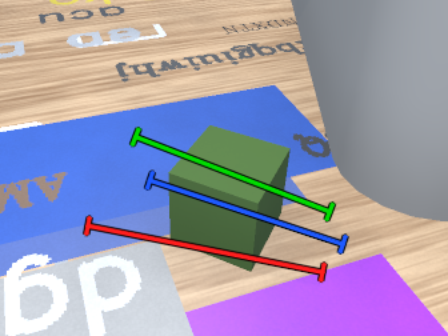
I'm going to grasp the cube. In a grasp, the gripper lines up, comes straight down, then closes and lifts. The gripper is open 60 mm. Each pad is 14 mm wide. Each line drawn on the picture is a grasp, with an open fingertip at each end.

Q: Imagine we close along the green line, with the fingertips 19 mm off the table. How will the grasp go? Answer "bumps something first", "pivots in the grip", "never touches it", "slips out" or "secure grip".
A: secure grip
